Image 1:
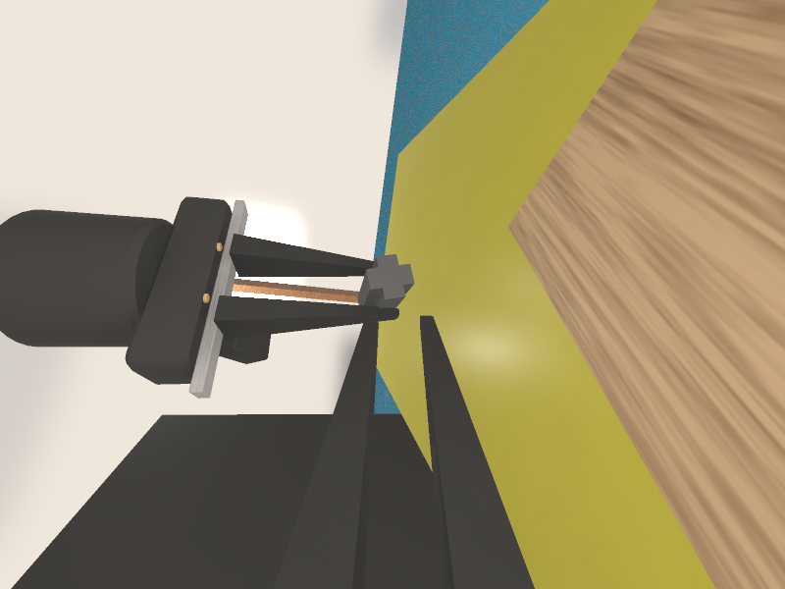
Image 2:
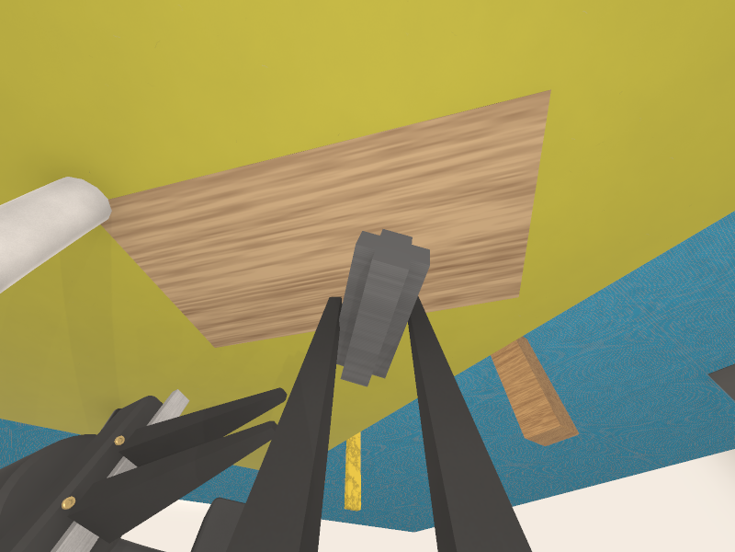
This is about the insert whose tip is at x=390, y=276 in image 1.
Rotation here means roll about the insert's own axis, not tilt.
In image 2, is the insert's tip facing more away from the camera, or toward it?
Away
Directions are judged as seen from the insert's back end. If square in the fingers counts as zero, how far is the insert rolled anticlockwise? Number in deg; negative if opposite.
-10
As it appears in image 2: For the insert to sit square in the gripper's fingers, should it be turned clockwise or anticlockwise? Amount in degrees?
Anticlockwise, 10°
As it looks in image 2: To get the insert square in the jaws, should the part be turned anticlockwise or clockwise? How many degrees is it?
Anticlockwise, 10°
